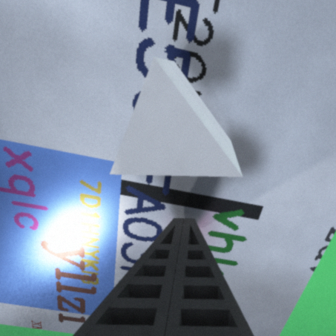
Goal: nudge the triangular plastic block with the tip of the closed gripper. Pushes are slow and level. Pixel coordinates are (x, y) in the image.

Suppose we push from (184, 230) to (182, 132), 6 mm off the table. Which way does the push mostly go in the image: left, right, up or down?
up

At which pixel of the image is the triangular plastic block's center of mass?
(177, 125)

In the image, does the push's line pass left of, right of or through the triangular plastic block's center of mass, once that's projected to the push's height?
Through it

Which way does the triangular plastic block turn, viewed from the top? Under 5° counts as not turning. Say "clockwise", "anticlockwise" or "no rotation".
no rotation
